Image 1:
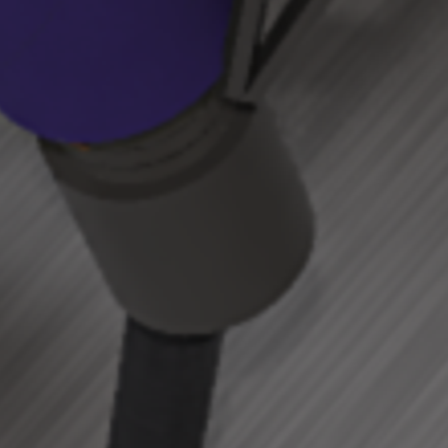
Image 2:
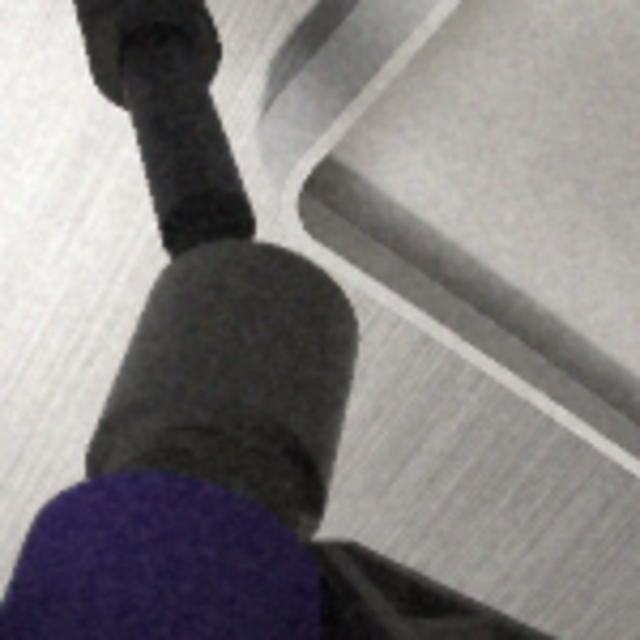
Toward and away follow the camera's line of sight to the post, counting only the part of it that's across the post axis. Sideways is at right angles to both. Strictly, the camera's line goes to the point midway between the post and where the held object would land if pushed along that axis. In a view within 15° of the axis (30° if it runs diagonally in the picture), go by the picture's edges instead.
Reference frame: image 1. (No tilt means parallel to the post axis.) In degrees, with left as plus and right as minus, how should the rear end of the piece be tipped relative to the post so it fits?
-20°
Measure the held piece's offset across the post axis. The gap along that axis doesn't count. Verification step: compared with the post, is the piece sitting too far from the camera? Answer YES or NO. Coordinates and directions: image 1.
NO
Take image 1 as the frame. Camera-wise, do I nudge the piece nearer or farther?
farther
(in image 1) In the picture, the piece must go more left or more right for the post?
More left
